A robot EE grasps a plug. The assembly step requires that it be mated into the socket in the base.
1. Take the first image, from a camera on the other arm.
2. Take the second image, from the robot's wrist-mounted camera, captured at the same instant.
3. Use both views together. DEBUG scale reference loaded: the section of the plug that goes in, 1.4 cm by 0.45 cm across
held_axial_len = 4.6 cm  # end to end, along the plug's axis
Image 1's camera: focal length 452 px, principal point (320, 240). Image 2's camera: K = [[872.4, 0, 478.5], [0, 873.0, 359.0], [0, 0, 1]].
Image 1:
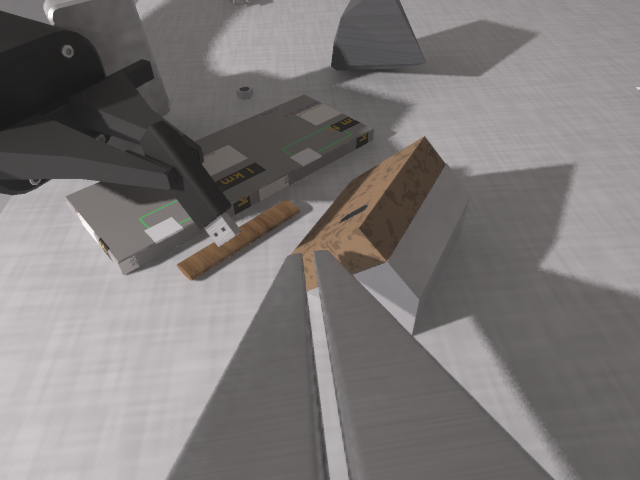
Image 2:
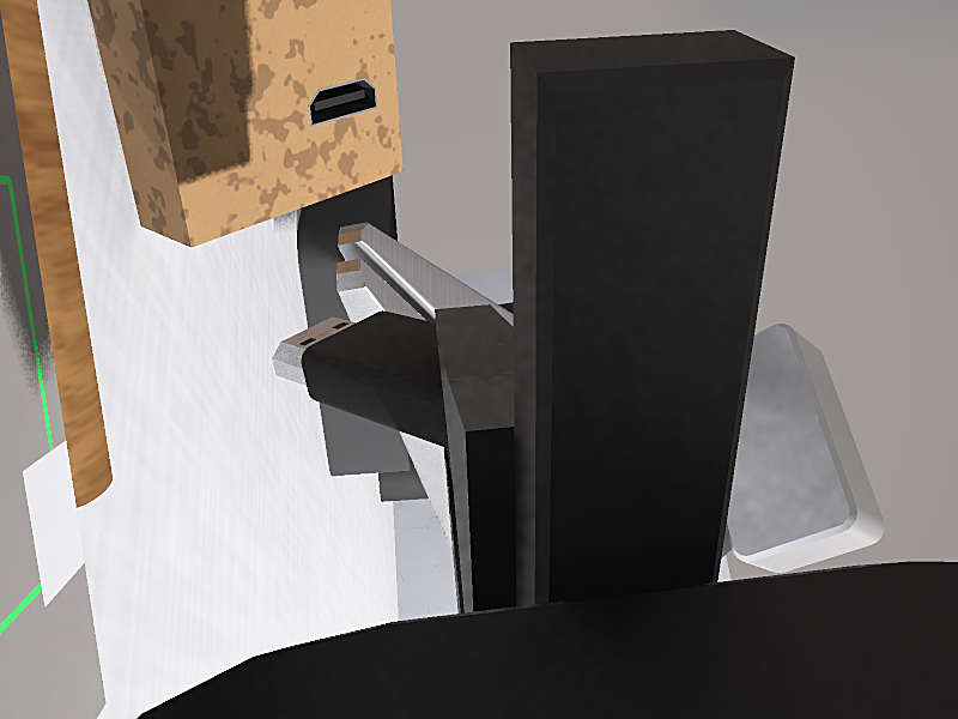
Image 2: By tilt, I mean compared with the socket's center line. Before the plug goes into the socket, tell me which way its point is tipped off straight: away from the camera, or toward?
Away
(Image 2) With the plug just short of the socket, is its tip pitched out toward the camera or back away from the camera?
Back away from the camera
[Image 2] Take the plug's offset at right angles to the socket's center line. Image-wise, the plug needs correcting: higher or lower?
Higher
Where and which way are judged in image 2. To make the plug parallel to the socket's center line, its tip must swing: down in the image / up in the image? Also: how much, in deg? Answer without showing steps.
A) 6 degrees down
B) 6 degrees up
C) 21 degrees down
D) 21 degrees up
B
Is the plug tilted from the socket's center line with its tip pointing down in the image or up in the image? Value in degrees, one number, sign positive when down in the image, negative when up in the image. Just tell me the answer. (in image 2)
+6
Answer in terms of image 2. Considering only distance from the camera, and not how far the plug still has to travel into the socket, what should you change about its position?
Move it farther from the camera
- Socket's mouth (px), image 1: (354, 213)
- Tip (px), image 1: (231, 238)
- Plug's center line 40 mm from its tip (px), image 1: (162, 146)
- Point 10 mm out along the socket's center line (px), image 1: (336, 192)
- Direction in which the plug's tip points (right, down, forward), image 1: [0.58, 0.81, 0.14]
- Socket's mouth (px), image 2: (343, 100)
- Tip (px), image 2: (309, 342)
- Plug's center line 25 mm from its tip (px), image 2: (428, 377)
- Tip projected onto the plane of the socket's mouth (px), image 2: (223, 302)
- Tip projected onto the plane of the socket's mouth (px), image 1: (271, 281)
